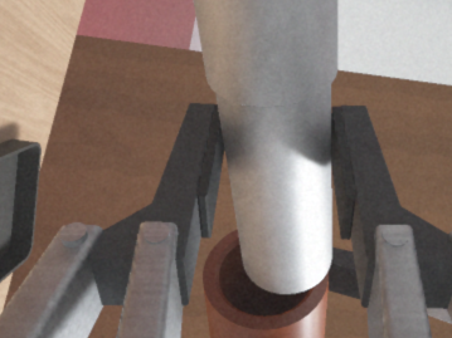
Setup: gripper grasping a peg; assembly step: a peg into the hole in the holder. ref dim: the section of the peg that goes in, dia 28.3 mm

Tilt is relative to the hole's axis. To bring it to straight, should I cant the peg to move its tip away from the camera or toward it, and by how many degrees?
Tip toward the camera, 2°
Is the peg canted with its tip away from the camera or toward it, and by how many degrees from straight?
Tip away from the camera, 2°
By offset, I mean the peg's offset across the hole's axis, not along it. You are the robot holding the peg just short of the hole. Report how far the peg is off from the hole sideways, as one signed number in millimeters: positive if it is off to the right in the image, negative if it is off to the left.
+6.9 mm
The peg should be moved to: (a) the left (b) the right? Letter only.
a
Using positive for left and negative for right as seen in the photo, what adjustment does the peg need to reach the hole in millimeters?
+6.9 mm
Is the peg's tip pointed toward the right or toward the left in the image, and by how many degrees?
Toward the right, 3°
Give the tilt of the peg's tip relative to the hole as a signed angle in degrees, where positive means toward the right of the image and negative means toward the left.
+3°
